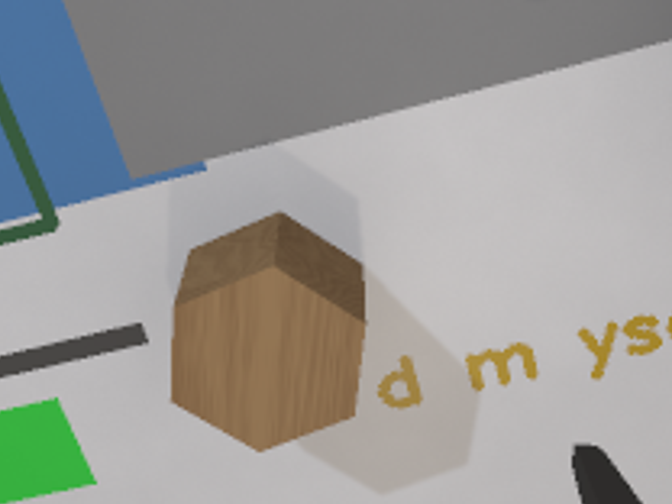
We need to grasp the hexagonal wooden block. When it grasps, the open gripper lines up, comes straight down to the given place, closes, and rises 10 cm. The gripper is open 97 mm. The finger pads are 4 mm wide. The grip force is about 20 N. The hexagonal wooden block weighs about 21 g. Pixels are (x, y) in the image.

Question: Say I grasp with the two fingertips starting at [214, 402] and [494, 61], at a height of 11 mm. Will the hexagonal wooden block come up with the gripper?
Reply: Yes
